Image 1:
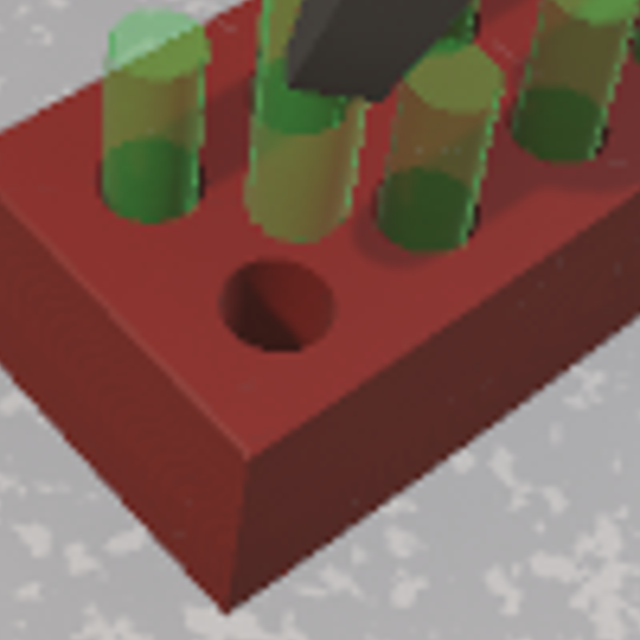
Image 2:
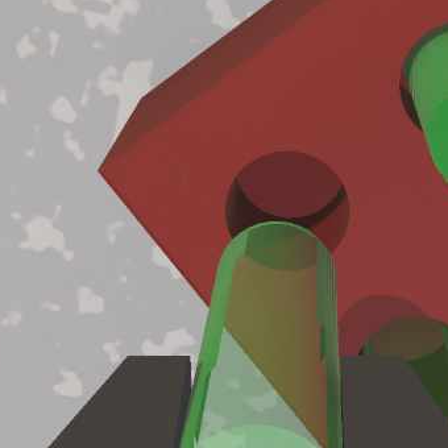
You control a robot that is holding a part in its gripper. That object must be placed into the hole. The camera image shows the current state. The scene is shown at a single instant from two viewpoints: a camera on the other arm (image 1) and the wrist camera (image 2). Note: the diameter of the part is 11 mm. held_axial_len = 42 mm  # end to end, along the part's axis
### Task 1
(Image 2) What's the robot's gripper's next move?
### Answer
It's lined up and straight, so slide it straight in.
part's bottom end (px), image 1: [296, 205]
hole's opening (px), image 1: [277, 304]
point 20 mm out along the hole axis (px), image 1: [293, 189]
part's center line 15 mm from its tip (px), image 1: [310, 109]
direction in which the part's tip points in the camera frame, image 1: [-0.03, 0.70, 0.72]
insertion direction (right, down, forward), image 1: [-0.03, 0.70, 0.72]
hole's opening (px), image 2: [287, 211]
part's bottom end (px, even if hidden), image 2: [276, 274]
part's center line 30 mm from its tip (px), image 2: [264, 421]
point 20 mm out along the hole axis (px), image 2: [282, 276]
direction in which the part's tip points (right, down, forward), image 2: [0.00, -0.18, 0.98]
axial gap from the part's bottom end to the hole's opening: 18.1 mm
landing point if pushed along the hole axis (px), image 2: [281, 215]
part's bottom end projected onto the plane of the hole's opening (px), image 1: [282, 309]
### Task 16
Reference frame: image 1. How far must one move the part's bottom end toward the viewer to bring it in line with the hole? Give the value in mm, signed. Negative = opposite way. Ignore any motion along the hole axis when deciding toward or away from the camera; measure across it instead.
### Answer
-0.5
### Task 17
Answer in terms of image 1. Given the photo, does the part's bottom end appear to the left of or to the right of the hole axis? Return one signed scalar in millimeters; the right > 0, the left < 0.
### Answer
+0.6
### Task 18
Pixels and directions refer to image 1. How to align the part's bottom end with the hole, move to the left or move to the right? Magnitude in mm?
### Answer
left, 0.6 mm
